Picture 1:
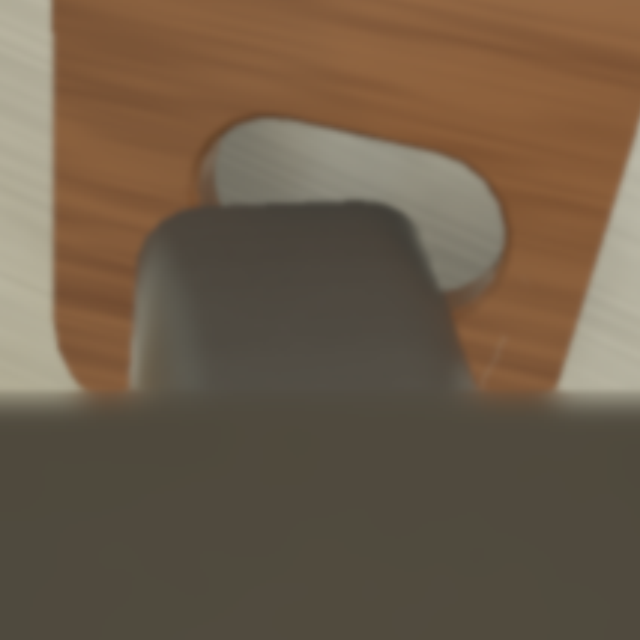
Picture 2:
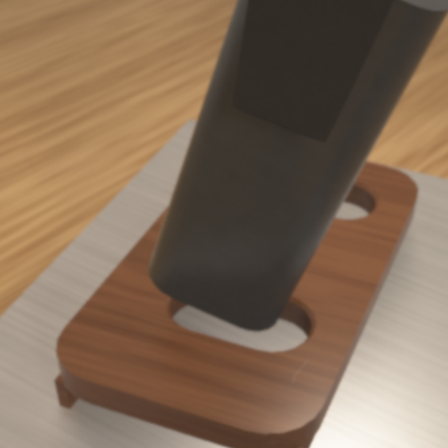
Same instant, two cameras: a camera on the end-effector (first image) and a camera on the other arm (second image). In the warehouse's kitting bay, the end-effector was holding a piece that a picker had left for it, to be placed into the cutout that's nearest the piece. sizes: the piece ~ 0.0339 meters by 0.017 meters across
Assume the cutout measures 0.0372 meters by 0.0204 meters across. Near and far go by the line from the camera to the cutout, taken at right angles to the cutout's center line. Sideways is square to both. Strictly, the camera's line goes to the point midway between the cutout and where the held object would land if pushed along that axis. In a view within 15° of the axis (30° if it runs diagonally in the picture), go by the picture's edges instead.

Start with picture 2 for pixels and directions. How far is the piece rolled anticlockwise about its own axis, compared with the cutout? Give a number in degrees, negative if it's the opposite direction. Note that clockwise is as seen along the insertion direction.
+8
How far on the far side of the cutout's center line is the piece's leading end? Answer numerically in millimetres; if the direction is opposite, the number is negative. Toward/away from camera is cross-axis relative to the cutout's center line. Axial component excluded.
-1.6
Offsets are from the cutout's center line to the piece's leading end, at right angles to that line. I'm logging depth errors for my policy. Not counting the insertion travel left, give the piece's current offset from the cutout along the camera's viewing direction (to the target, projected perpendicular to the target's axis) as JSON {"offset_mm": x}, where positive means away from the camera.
{"offset_mm": -1.6}
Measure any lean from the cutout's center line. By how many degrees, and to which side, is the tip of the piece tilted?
17° to the left
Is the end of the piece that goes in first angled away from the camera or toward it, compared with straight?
away
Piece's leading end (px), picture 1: (283, 272)
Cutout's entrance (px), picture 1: (346, 224)
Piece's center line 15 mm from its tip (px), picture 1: (293, 339)
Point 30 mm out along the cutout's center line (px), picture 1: (281, 342)
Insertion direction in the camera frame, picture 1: [0.23, -0.60, 0.76]
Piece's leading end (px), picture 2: (215, 289)
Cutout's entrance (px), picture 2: (239, 311)
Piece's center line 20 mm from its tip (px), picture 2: (241, 230)
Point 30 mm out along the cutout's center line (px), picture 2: (242, 209)
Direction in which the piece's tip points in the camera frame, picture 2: [-0.35, 0.57, 0.75]
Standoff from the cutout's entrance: 8.2 mm
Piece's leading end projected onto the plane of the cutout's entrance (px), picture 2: (215, 315)
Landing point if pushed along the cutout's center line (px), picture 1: (300, 244)
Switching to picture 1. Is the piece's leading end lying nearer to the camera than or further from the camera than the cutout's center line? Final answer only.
Further
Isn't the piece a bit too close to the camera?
No
